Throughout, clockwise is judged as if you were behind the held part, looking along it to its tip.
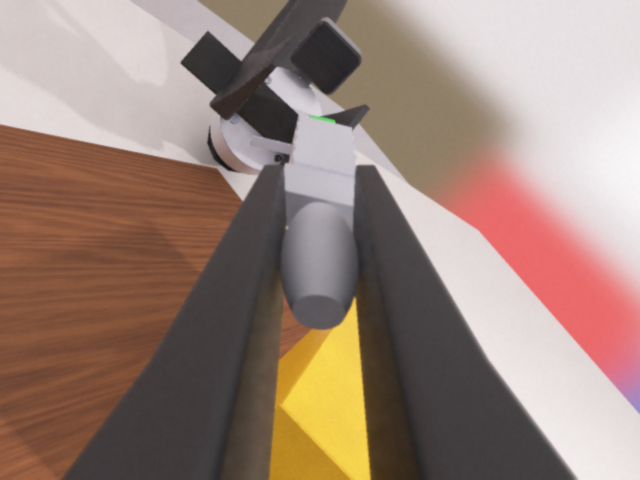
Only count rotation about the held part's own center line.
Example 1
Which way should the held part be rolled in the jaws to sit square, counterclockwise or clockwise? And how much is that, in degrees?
Counterclockwise, 13.9 degrees

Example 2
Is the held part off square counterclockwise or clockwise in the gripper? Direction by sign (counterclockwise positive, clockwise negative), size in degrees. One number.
-13.9
